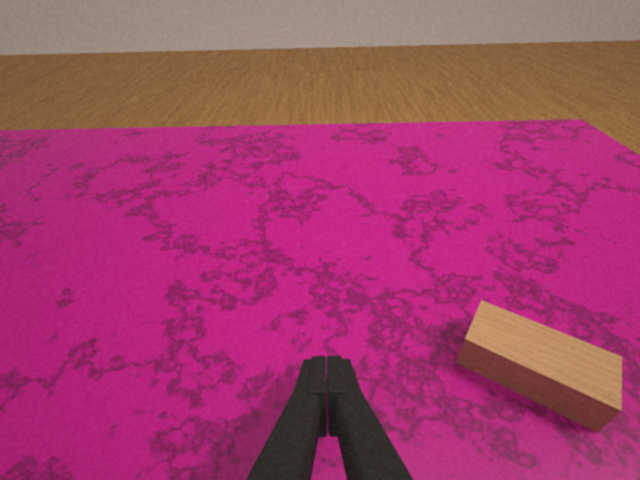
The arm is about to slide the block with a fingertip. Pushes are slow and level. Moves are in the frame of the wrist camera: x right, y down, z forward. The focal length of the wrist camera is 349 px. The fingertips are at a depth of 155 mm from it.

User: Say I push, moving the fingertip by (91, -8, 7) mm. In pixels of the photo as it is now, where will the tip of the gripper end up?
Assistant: (522, 350)

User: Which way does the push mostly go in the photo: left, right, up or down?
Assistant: right

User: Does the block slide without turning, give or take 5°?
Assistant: No

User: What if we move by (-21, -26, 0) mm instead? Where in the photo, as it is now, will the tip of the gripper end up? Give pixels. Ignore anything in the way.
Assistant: (279, 315)
